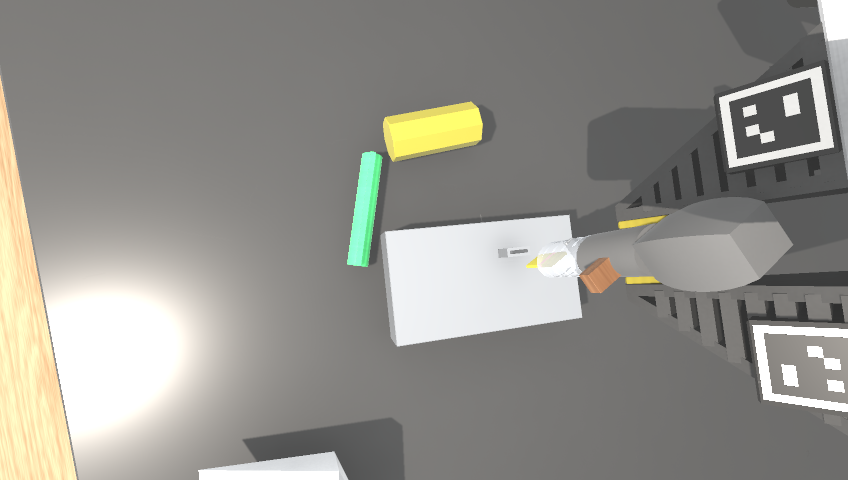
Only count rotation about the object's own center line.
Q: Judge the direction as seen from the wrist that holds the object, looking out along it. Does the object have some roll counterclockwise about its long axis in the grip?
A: yes
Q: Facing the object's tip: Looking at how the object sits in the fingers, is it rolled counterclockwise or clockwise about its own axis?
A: clockwise
